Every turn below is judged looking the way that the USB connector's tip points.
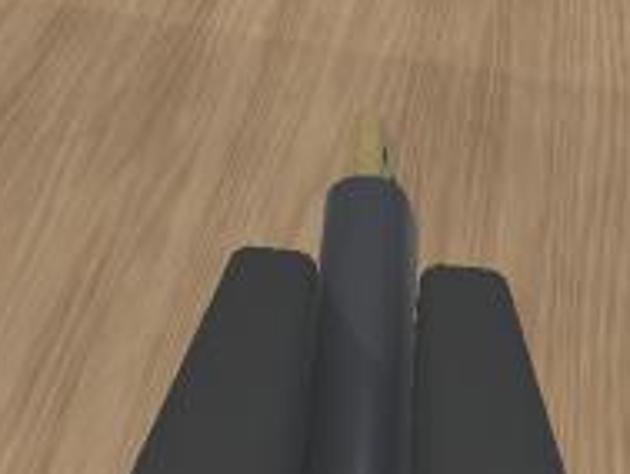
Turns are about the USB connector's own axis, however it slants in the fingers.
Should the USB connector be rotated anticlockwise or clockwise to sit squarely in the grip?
clockwise
